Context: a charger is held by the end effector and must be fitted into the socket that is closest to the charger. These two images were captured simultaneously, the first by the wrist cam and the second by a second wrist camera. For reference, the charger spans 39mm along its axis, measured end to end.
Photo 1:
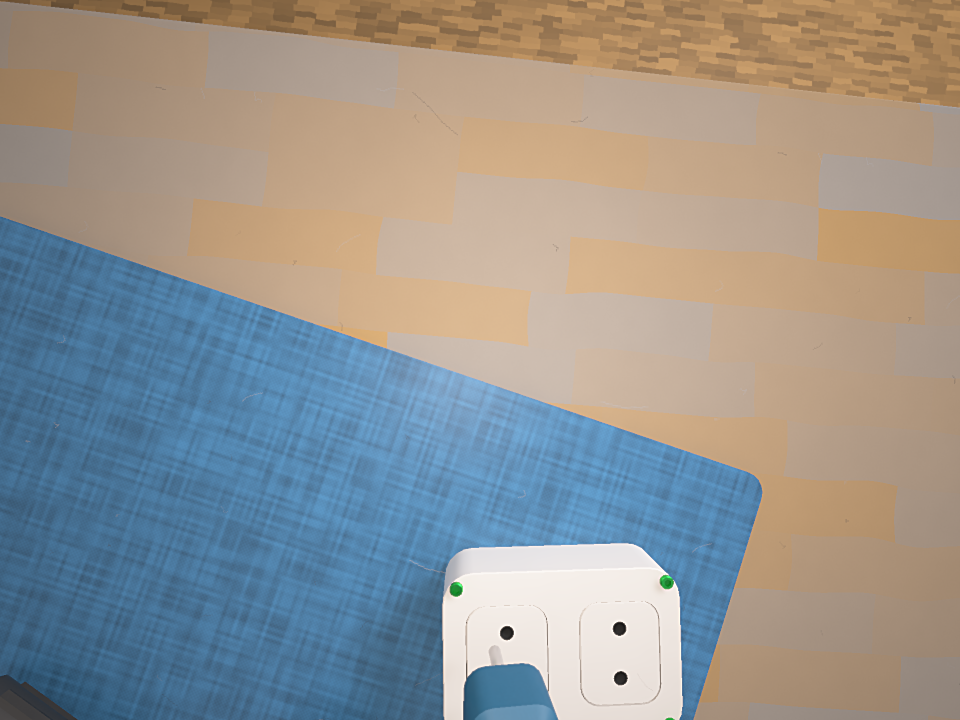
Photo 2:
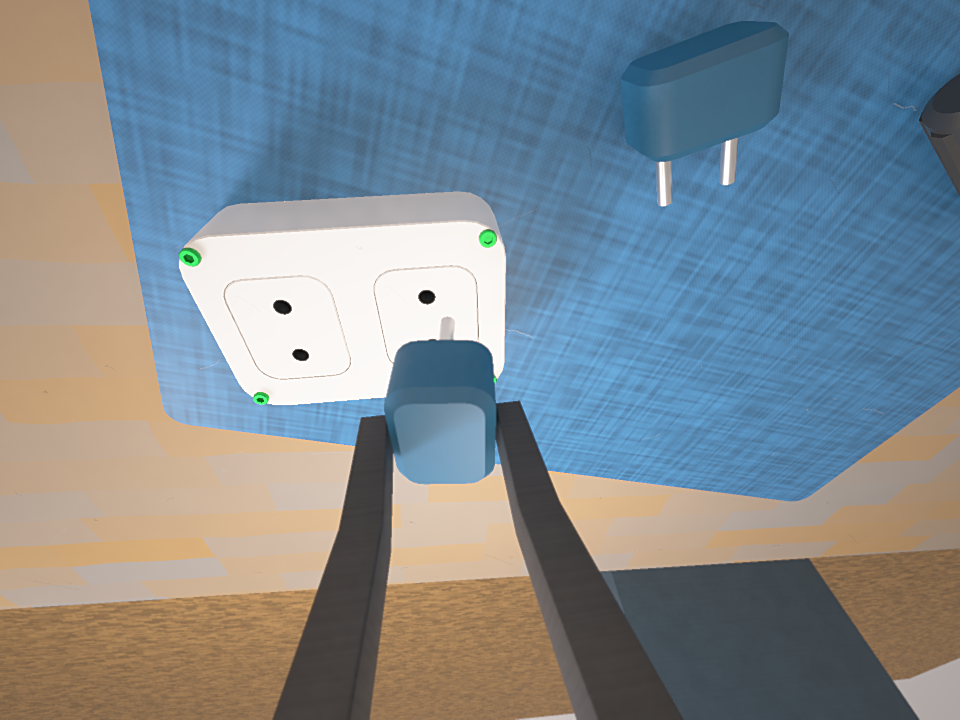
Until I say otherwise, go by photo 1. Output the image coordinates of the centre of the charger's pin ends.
(494, 677)

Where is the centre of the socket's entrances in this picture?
(507, 658)

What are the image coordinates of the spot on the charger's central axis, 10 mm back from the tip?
(498, 698)

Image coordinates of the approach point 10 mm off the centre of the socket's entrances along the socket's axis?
(510, 676)

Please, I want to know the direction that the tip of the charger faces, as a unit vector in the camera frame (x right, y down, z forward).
[-0.12, 0.03, 0.99]

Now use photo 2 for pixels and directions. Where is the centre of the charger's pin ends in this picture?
(449, 346)

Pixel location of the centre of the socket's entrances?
(429, 322)

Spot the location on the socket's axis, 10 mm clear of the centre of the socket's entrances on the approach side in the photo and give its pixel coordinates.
(429, 340)

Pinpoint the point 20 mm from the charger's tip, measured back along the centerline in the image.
(446, 392)

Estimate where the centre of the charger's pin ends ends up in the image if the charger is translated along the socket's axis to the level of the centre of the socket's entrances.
(448, 324)

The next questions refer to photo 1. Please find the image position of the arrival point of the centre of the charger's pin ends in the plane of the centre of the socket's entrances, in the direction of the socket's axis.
(492, 655)

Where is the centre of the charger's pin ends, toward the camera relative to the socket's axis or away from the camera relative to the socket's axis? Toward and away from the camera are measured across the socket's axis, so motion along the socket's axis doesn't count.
Toward

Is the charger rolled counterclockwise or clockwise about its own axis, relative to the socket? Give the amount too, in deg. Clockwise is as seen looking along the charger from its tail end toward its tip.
1° clockwise

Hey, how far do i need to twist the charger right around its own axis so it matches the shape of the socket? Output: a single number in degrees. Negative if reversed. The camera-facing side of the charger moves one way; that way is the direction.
-1

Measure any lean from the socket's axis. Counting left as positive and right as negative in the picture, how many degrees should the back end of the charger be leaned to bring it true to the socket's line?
5°

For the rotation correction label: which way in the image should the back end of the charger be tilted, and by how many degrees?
Left, 5°
